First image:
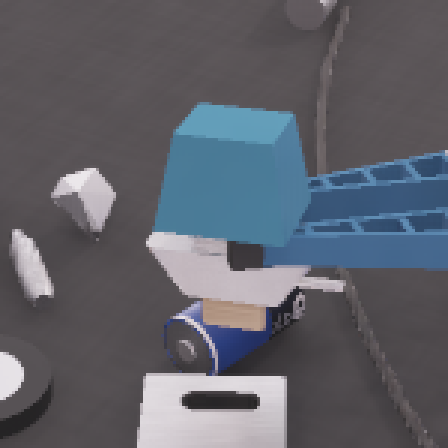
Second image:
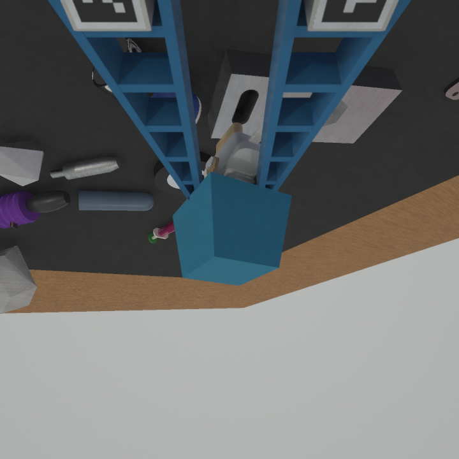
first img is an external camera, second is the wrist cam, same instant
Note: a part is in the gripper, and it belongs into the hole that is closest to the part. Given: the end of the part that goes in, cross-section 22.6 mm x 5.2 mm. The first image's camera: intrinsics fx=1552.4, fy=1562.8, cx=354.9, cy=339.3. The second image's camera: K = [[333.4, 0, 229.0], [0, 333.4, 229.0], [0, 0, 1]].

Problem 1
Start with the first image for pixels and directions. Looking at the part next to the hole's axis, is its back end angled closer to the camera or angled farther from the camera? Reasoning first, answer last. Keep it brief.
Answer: Leading end at (233, 323)
50 mm back along its center line: (234, 188)
If it were straight, that would be at (234, 200)
The difference has a component of 13.4 px farther from the camera
At about 1.68 px/mm, that's 13.4 / 1.68 = 8.0 mm
Its back end leans asin(8.0 / 50) = 9° that way, so its leading end points closer to the camera
Answer: Farther
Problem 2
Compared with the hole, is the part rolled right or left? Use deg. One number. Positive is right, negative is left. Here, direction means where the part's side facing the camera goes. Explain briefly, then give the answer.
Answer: Across its leading end, its midline runs from (204, 319) to (263, 327)
Matched to the hole, that would run from (203, 323) to (264, 324)
So it's rolled about 14° left
Answer: -14
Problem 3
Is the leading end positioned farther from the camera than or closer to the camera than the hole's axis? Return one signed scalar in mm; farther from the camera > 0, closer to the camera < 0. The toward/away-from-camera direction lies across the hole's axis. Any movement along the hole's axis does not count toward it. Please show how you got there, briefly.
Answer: The first image: leading end at (233, 323), hole at (220, 400)
The second image: leading end at (228, 135), hole at (244, 108)
Let g be the gap along the axis, d the offset away from the first image's camera, and s the offset to the right in the first image
s ≈ 4.5 mm
In the first image it looks 26.2 mm out along the axis: 0.76 g + 0.65 d = 26.2
In the second image it looks -10.9 mm across the axis (right is positive): -0.91 d + 0.41 s = -10.9
Solving: g = 22.5 mm, d = 14.0 mm
Answer: 14.0
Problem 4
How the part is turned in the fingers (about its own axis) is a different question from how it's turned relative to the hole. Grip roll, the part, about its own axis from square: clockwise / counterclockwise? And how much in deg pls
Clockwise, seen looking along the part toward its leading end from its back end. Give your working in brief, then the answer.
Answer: Across its leading end, its midline runs from (204, 319) to (263, 327)
Square in the fingers, that would run from (203, 327) to (263, 320)
So it's rolled about 28° clockwise
Answer: 28 degrees clockwise
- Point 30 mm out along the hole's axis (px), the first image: (220, 331)
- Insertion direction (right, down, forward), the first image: [-0.05, 0.79, 0.61]
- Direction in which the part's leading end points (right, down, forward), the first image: [-0.04, 0.88, 0.48]
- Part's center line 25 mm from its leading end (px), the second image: (228, 177)
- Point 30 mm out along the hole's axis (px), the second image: (254, 153)
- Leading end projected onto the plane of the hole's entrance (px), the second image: (222, 101)
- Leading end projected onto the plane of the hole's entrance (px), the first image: (233, 375)
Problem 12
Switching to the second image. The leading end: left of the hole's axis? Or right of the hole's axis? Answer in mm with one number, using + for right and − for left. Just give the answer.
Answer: -11.2
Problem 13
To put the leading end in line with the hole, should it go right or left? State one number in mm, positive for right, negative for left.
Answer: 11.2
